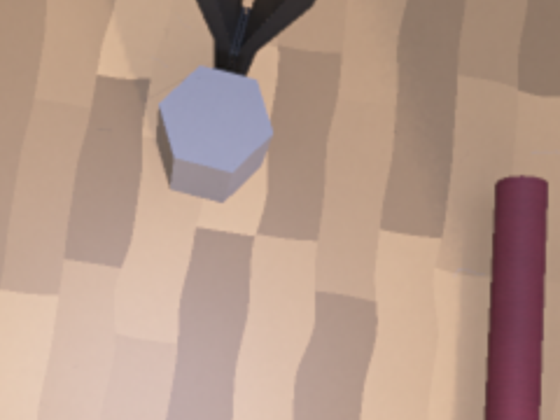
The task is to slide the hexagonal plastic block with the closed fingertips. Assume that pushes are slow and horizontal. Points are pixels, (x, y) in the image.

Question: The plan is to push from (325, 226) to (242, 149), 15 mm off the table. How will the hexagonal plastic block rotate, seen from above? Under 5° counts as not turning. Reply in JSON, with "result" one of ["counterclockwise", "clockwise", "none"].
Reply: {"result": "counterclockwise"}
